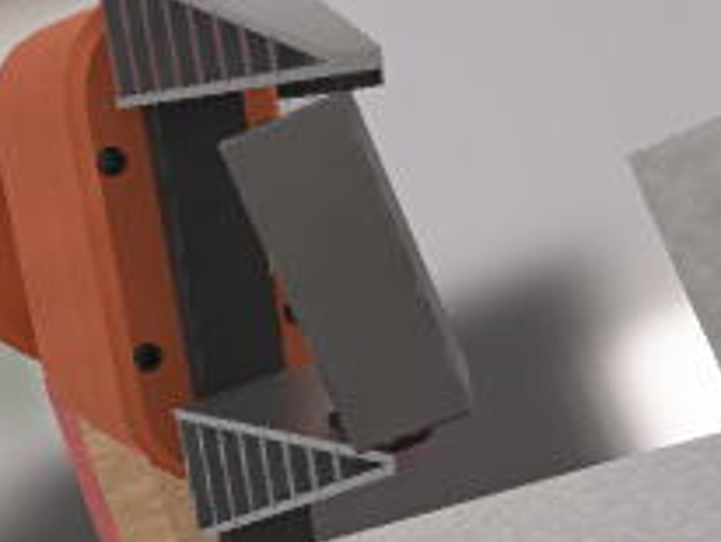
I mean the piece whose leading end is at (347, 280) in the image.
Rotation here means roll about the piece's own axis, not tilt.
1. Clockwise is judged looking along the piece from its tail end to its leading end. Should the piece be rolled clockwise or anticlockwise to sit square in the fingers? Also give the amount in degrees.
anticlockwise, 15°

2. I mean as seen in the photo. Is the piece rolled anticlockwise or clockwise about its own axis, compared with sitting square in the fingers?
anticlockwise

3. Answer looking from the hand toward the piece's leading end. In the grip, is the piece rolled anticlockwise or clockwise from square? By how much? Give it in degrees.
clockwise, 15°

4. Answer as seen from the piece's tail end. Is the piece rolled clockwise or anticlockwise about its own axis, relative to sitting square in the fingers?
clockwise
